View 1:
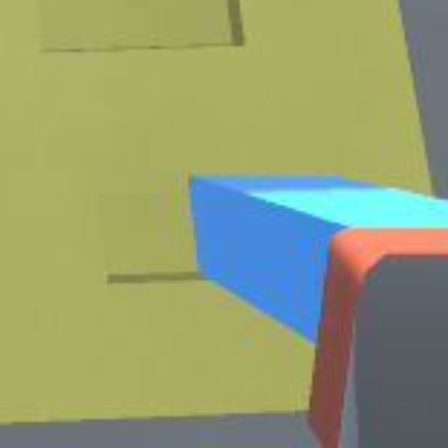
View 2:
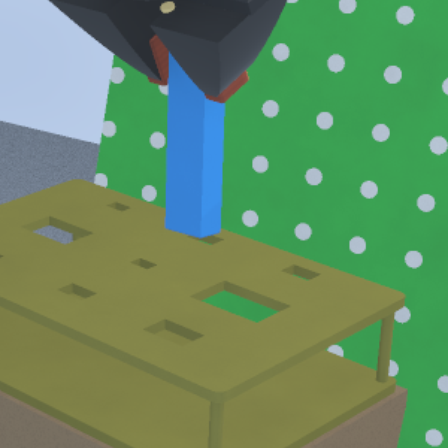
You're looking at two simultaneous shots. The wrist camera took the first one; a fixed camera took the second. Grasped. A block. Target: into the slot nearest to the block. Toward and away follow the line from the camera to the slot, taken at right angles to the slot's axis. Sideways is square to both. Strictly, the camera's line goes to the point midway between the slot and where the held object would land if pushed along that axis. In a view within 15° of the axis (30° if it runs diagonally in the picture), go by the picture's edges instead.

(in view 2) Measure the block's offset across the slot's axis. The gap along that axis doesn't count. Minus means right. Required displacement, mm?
5.9 mm
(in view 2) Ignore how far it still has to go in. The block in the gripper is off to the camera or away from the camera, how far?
Away from the camera, 9.1 mm.
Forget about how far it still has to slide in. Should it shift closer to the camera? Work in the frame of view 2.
Yes
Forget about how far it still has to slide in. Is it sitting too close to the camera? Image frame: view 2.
No
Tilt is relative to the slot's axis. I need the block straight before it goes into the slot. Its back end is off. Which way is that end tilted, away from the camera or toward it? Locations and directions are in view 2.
Away from the camera.
